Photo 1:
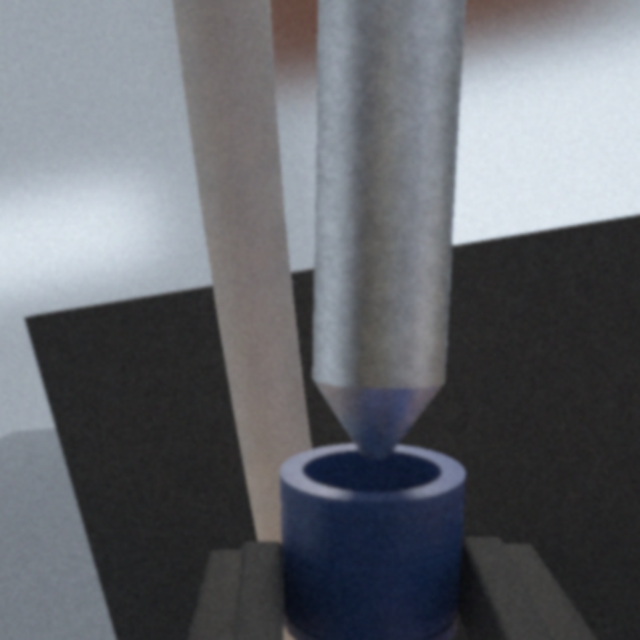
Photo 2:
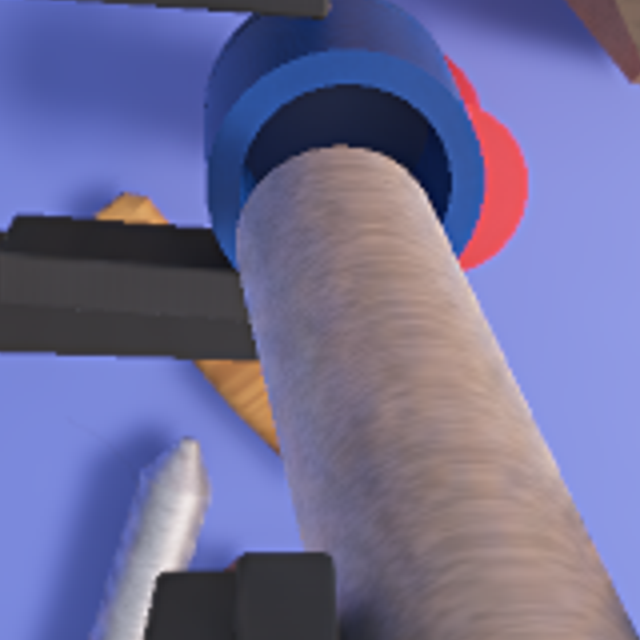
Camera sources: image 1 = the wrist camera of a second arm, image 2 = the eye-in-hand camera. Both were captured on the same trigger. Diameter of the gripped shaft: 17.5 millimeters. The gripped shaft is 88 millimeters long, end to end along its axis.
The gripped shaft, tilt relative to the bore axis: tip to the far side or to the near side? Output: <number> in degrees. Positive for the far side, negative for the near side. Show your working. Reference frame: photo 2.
If it were straight, the gripped shaft would be seen about 20° from end-on
It's seen about 22° from end-on
Its rear end leans 22 - 20 = 2° to the far side, so its tip points to the near side
Answer: -2

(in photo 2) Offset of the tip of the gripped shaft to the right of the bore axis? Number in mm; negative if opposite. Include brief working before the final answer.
Tip at [320, 198], bore at [346, 187]
Gap along the axis ≈ 2.8 mm
Pushed straight in, it lands at [318, 188]
Its miss has a component of 27.2 px left
Scale that way ≈ 10.84 px/mm
Offset = 27.2 / 10.84 = 2.5 mm
Answer: -2.5

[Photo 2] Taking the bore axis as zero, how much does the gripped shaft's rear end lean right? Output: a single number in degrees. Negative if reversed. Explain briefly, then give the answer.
Tip at [320, 198]
50 mm back along its center line: [412, 461]
If it were straight, that would be at [363, 445]
The difference has a component of 45.2 px right
At about 14.6 px/mm, that's 45.2 / 14.6 = 3.1 mm
Its rear end leans asin(3.1 / 50) = 4° that way, so its tip points left
Answer: 4
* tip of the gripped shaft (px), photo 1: [375, 455]
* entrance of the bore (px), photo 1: [371, 469]
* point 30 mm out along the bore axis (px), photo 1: [375, 248]
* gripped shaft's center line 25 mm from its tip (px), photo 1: [382, 267]
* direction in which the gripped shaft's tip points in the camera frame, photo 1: [-0.01, 0.97, 0.25]
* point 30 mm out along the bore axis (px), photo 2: [373, 313]
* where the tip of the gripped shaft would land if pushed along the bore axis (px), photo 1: [375, 474]
